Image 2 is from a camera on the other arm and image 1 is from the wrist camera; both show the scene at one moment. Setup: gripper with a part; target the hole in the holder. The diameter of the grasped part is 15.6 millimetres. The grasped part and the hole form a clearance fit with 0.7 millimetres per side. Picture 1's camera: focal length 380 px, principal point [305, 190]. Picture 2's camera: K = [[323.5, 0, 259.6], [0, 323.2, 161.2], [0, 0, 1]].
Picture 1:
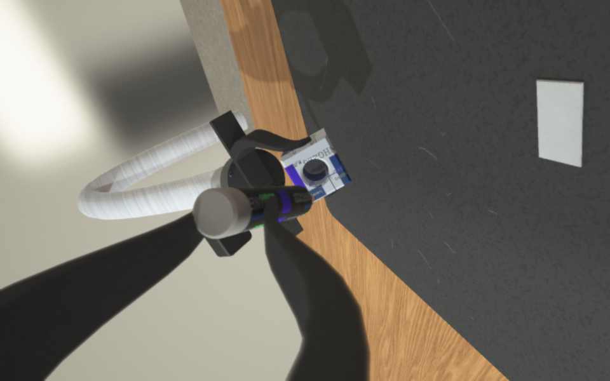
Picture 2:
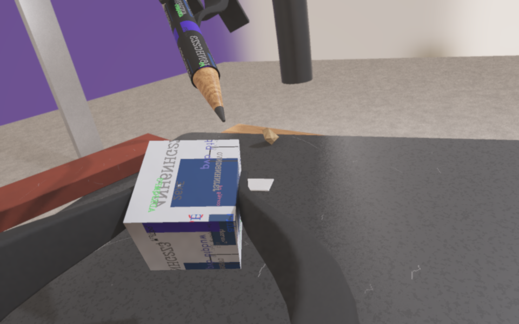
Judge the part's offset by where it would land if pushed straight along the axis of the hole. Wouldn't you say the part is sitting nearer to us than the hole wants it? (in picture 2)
Yes

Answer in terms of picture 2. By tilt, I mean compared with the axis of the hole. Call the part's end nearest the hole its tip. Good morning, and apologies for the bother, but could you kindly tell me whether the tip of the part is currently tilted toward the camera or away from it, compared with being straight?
Away

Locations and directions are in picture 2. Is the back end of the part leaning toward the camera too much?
Yes

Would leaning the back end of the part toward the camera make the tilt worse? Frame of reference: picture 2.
Yes

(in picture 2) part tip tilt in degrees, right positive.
21

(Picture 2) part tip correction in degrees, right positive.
-21

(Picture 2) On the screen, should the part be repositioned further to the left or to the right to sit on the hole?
It should be repositioned further to the left.
